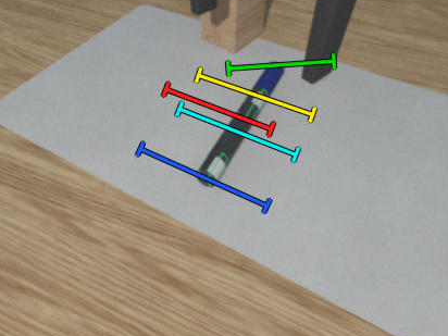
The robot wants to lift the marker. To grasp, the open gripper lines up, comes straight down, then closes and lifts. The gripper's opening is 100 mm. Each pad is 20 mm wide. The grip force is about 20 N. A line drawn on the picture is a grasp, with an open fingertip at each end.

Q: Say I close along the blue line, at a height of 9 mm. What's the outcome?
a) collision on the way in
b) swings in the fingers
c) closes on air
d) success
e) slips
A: d
